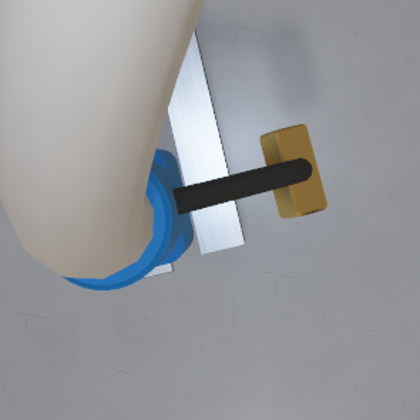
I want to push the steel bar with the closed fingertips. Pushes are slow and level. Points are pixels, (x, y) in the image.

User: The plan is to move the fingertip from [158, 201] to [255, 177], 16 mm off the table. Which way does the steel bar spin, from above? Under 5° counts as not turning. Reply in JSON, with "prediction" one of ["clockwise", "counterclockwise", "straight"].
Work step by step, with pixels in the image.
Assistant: In the image, it goes mostly right.
The center of mass is at [197, 132].
The push's line passes below the center of mass.
Pushing right, below the center of mass, turns it counterclockwise.
Answer: {"prediction": "counterclockwise"}
